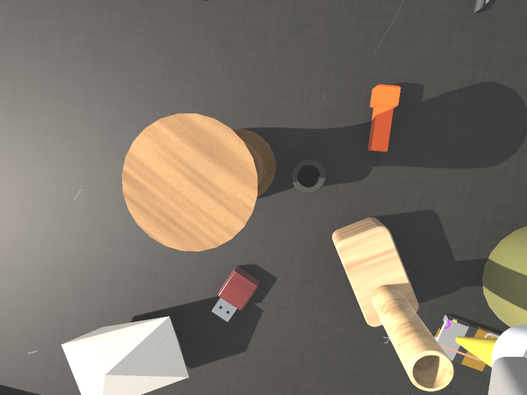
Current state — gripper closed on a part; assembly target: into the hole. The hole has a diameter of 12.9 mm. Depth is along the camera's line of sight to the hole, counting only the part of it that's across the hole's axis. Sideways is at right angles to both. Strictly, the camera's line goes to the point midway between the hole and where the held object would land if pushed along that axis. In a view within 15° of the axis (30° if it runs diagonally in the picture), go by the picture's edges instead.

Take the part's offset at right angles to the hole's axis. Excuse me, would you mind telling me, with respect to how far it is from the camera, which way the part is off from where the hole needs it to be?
Too near the camera

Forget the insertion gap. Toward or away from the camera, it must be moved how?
Away from the camera

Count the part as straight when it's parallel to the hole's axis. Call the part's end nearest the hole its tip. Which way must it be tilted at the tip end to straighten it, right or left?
right

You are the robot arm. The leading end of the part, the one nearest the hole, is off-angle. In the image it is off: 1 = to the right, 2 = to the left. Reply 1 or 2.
2

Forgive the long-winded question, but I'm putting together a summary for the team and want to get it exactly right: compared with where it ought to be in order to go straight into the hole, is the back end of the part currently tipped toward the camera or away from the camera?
Toward

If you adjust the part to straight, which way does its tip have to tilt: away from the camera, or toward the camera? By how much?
Toward the camera, 16 degrees

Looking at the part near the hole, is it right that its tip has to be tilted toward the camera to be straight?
Yes

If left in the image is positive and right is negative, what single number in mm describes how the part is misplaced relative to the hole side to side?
-13.6 mm
